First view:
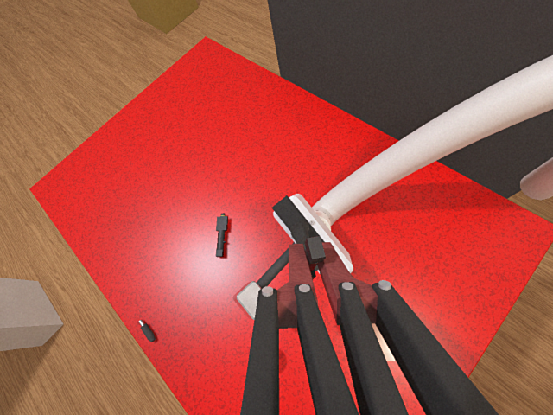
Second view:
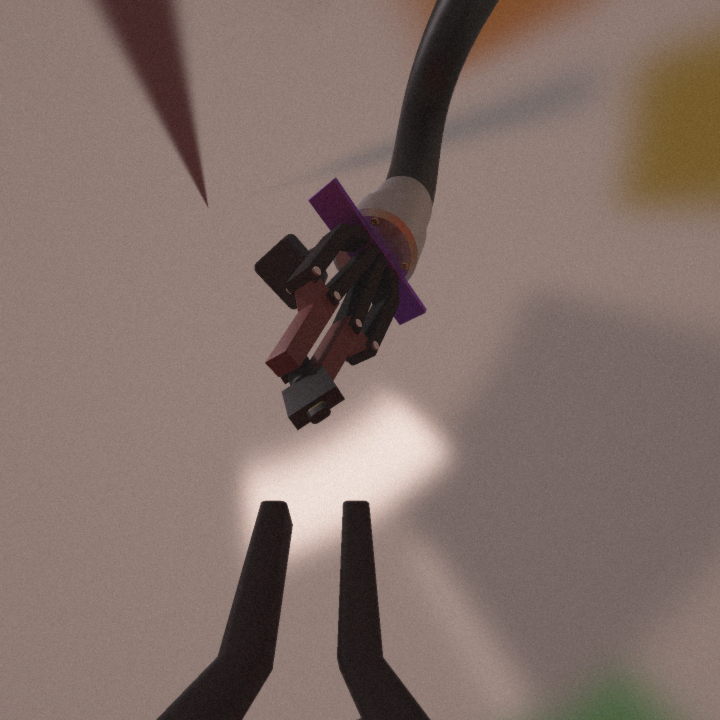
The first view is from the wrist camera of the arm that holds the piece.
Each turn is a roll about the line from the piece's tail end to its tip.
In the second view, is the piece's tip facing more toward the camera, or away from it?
Toward
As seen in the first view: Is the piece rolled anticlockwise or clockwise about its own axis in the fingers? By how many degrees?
Anticlockwise, 8°
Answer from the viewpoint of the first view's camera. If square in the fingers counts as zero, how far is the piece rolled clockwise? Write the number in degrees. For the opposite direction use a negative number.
-8
